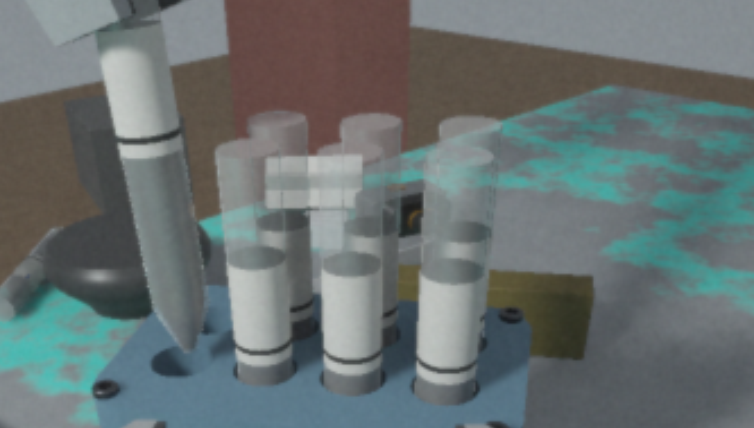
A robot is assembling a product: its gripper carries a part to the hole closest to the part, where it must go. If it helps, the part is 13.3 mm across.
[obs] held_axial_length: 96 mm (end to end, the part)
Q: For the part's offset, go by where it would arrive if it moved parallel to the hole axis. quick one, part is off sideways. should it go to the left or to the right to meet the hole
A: to the left
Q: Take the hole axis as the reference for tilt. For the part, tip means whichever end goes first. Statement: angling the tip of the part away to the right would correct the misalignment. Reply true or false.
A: false
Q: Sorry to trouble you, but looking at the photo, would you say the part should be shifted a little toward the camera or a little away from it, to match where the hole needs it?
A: away
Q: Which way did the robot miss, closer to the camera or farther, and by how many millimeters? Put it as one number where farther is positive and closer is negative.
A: -2.0 mm
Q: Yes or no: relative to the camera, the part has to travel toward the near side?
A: No
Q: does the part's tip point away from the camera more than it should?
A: no
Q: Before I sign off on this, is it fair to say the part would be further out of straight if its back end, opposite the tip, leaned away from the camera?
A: Yes
